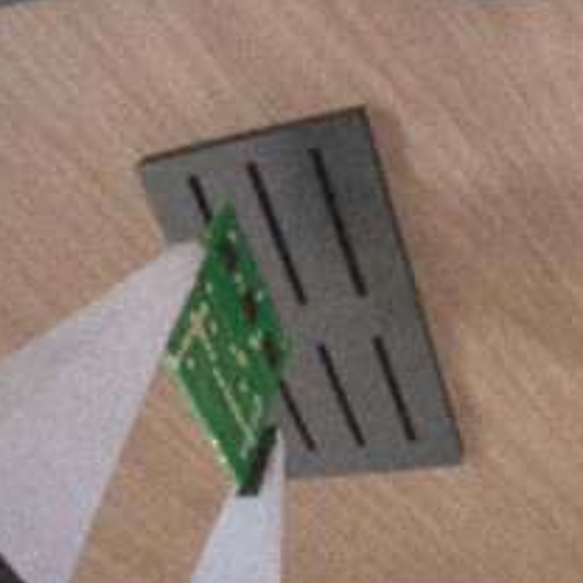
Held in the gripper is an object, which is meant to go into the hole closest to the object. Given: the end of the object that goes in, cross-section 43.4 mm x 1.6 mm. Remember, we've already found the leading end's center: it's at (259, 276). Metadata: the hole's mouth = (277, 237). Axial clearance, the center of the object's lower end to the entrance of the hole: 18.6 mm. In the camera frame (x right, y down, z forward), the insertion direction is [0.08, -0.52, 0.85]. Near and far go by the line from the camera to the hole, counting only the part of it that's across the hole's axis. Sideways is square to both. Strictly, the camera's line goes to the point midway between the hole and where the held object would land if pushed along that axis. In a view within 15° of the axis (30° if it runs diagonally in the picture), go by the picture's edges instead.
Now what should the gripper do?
It's lined up and straight, so slide it straight in.
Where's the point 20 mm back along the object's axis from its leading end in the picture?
(236, 326)
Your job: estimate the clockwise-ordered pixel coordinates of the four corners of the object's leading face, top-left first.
(226, 200), (232, 199), (291, 344), (285, 344)
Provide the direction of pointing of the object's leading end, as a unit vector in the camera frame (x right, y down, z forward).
[0.08, -0.52, 0.85]
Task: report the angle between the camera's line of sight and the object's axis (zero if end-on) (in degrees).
38
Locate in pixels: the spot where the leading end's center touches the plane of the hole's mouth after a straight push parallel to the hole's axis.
(277, 237)
